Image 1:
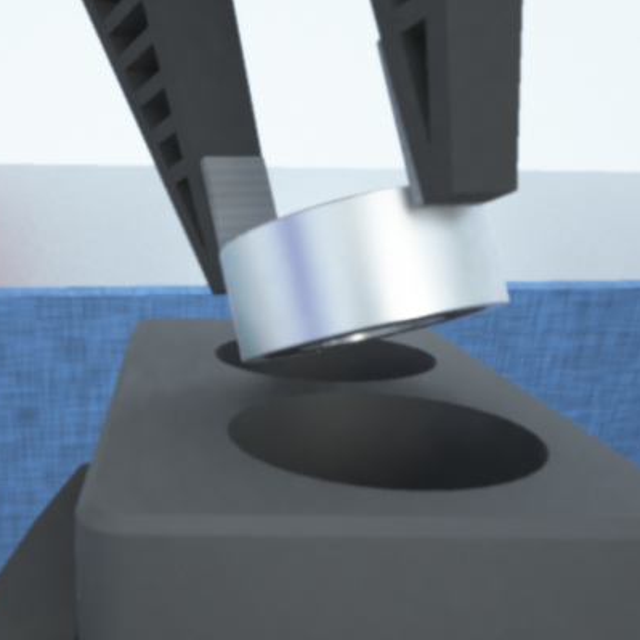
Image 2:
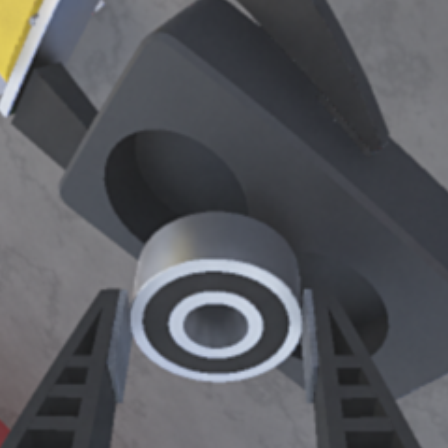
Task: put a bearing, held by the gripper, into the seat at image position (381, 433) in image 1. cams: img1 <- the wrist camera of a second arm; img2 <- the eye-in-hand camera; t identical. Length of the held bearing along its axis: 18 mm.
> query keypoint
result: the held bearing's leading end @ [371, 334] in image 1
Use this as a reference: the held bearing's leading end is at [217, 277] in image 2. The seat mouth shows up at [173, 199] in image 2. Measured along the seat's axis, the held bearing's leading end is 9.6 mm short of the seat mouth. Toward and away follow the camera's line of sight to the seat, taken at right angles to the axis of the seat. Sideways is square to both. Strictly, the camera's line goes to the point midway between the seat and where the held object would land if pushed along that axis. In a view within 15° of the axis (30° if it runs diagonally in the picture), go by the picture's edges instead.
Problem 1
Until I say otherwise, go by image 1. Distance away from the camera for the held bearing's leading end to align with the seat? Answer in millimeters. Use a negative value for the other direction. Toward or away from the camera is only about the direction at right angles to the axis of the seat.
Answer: -22

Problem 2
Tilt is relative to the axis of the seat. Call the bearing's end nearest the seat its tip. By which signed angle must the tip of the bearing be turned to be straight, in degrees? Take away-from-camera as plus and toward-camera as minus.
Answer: +14°

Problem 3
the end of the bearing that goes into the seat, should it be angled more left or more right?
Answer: left

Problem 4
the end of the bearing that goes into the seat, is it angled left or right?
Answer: right
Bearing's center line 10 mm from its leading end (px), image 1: [357, 274]
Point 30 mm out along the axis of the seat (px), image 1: [395, 212]
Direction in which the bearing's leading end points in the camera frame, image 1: [0.21, 0.98, -0.07]
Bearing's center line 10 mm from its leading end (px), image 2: [216, 303]
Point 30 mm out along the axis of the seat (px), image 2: [118, 269]
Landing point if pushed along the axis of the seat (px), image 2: [231, 255]
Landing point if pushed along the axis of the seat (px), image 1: [368, 391]

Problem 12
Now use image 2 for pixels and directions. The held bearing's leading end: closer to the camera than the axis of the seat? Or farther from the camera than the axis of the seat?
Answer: Farther

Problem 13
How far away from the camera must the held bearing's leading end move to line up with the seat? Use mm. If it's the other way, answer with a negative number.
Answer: -5

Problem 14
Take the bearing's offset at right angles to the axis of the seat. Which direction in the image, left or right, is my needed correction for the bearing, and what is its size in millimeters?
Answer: Left, 21 mm

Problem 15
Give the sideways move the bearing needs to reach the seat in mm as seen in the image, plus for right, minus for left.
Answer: -21 mm
